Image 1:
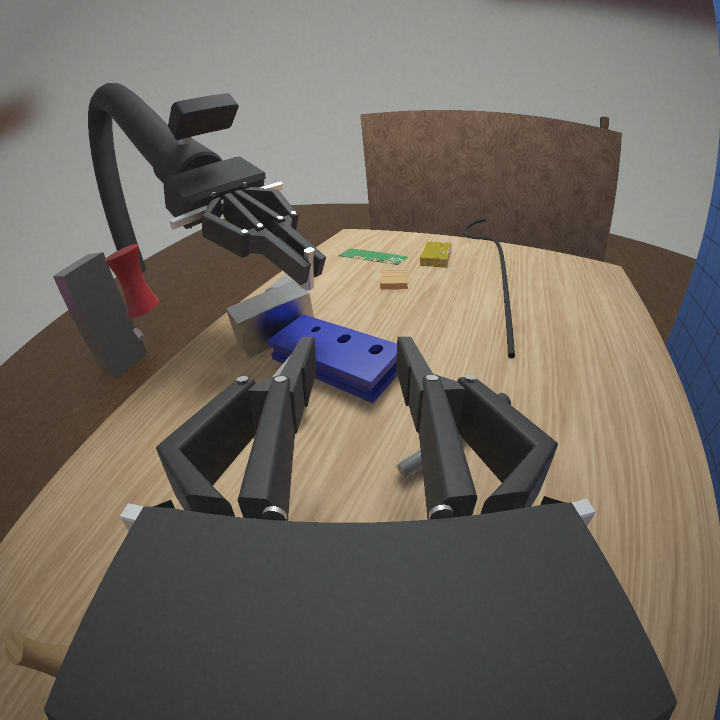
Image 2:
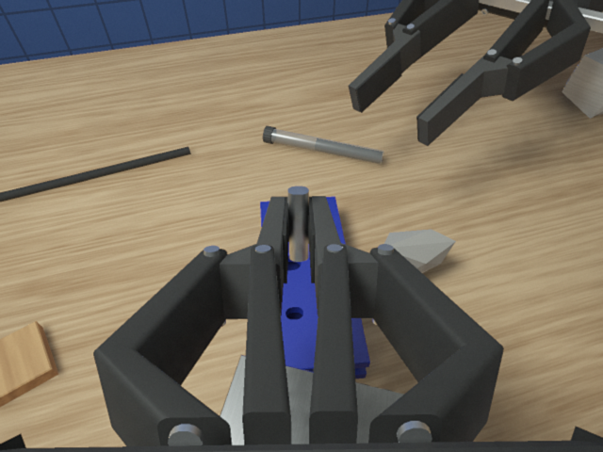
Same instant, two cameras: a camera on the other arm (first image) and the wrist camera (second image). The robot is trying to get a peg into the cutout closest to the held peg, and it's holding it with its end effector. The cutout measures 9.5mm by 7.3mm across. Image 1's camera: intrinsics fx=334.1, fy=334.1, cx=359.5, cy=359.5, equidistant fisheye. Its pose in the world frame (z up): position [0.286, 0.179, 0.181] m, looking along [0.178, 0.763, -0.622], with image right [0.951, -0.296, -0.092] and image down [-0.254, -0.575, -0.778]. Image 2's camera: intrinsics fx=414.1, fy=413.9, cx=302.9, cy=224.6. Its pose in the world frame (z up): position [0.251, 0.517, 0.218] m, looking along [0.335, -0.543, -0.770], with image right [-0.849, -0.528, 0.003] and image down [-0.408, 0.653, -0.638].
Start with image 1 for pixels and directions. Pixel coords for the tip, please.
(308, 287)
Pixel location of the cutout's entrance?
(315, 329)
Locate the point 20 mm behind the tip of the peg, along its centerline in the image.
(308, 266)
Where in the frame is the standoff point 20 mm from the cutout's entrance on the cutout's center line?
(312, 310)
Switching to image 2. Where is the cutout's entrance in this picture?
(294, 313)
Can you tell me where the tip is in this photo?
(299, 256)
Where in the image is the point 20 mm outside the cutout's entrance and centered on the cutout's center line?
(293, 293)
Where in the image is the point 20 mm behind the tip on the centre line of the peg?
(298, 220)
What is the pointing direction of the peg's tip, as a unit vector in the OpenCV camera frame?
[0.00, 0.80, 0.60]
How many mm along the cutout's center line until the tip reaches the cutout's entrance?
44.0 mm
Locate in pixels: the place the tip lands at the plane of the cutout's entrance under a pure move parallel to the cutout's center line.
(299, 304)
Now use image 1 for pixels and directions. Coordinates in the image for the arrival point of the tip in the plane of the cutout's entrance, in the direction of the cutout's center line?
(317, 332)
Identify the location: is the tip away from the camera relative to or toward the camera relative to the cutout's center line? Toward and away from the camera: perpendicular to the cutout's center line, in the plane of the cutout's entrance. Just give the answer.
Toward
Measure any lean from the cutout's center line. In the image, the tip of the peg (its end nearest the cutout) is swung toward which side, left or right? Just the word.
left
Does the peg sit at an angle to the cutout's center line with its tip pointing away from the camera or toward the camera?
Away
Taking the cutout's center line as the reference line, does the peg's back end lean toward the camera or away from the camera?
Toward
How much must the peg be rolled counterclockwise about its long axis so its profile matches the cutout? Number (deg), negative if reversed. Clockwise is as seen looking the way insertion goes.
5
